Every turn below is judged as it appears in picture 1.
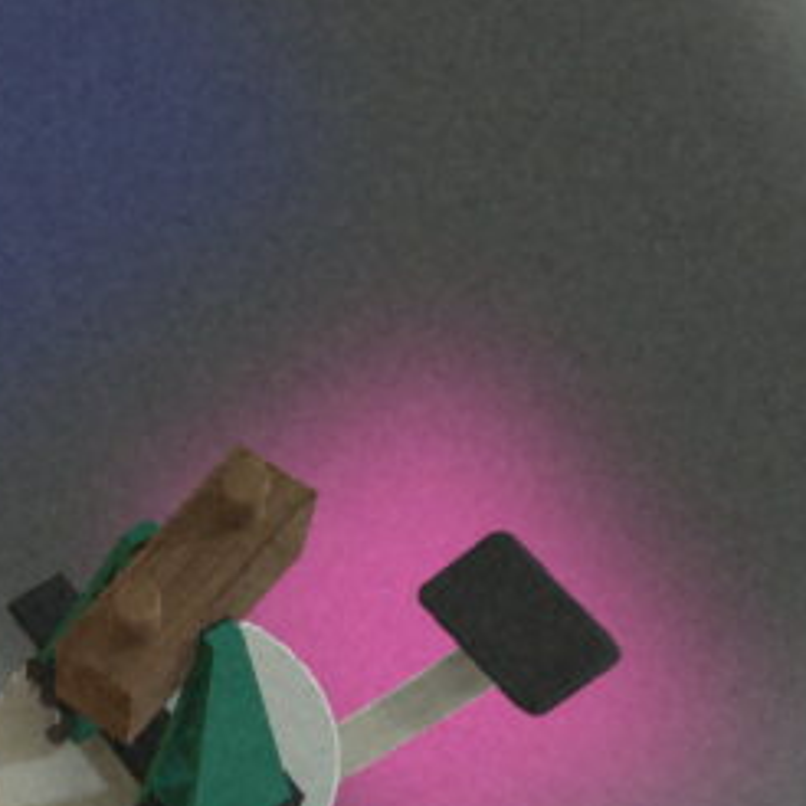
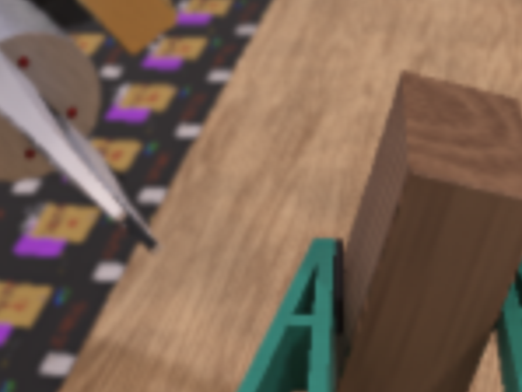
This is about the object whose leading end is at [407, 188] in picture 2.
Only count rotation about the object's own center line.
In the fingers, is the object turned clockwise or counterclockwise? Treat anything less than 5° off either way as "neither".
counterclockwise
